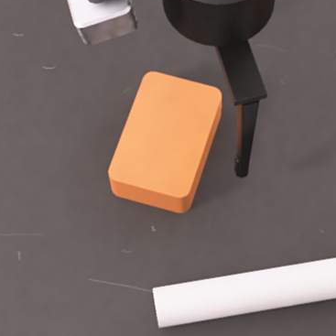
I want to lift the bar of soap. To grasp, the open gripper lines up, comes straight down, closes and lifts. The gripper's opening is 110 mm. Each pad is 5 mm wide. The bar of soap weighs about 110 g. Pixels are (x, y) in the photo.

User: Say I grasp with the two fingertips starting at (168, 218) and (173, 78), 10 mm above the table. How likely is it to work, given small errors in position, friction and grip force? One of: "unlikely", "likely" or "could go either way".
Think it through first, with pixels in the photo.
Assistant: Way in: clear.
The fingers overlap it by 17 mm from their tips.
Width at the pads: 93 mm
Once gripped, the pads press on it about 15° from head-on.
Weight: about 110 g
Center of mass: (166, 141), 3 mm horizontally from the middle of where it's gripped
The pads can hold that.
Answer: likely
